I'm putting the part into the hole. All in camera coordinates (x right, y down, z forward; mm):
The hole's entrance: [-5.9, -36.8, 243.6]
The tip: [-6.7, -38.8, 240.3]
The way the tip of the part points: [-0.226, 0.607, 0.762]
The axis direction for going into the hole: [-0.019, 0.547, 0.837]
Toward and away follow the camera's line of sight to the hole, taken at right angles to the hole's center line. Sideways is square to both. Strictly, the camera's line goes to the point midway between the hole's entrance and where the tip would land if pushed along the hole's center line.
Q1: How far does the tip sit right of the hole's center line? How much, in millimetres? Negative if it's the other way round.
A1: -1

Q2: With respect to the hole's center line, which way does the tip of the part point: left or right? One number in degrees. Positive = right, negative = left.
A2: -12

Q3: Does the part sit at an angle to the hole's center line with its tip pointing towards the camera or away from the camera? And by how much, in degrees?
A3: towards, 5°

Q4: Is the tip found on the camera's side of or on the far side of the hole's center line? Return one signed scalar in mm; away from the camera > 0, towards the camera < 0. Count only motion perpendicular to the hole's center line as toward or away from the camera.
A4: 0
